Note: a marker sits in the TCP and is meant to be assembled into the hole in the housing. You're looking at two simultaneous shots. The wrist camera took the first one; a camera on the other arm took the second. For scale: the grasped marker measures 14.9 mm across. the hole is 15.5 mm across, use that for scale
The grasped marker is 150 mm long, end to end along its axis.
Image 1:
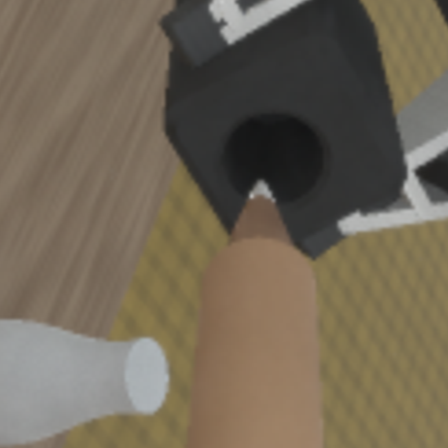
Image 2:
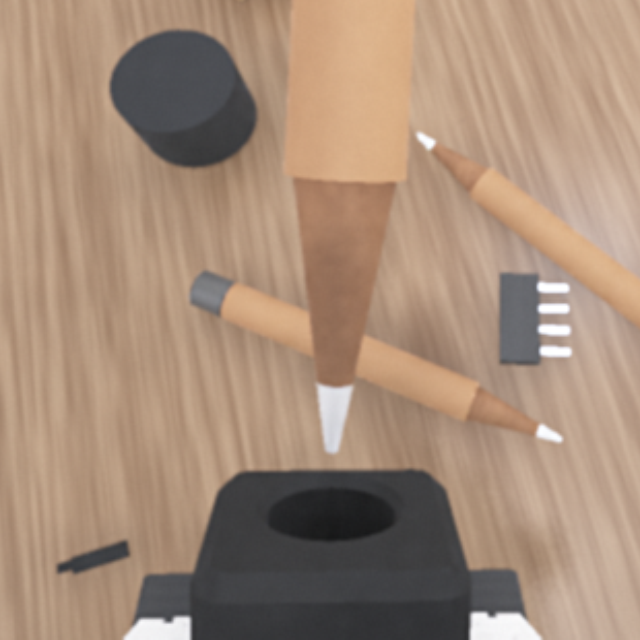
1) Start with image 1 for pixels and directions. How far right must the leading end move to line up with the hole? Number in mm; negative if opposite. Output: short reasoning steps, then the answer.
Leading end at (261, 185), hole at (273, 162)
Gap along the axis ≈ 5.8 mm
Pushed straight in, it lands at (260, 169)
Its miss has a component of 13.2 px left
Scale that way ≈ 6.58 px/mm
Offset = 13.2 / 6.58 = 2.0 mm
=> 2.0
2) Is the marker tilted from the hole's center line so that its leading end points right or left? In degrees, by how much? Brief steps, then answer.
Leading end at (261, 185)
50 mm back along its center line: (257, 352)
If it were straight, that would be at (267, 364)
The difference has a component of 9.6 px left
At about 8.29 px/mm, that's 9.6 / 8.29 = 1.2 mm
Its tail end leans asin(1.2 / 50) = 1° that way, so its leading end points right
=> 1° right
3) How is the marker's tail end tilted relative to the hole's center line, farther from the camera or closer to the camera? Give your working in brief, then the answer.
If it were straight, the marker would be seen about 26° from end-on
It's seen about 24° from end-on
Its tail end leans 26 - 24 = 2° closer to the camera, so its leading end points farther from the camera
=> Closer
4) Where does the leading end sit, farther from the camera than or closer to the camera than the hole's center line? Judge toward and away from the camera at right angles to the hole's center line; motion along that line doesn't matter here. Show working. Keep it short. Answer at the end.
Image 1: leading end at (261, 185), hole at (273, 162)
Image 2: leading end at (331, 450), hole at (331, 505)
Let g be the gap along the axis, d the offset away from image 1's camera, and s the offset to the right in image 1
s ≈ -2.0 mm
In image 1 it looks 3.3 mm out along the axis: 0.42 g + 0.91 d + 0.01 s = 3.3
In image 2 it looks 6.2 mm out along the axis: 0.91 g + 0.18 d - 0.37 s = 6.2
Solving: g = 5.8 mm, d = 1.0 mm
=> Farther
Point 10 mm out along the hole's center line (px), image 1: (274, 191)
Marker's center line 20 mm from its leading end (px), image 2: (339, 287)
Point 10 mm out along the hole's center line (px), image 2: (331, 422)
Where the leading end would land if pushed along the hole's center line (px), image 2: (331, 497)
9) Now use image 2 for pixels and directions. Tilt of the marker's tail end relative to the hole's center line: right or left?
Right
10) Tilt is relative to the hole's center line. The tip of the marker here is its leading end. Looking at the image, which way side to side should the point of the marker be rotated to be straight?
Right
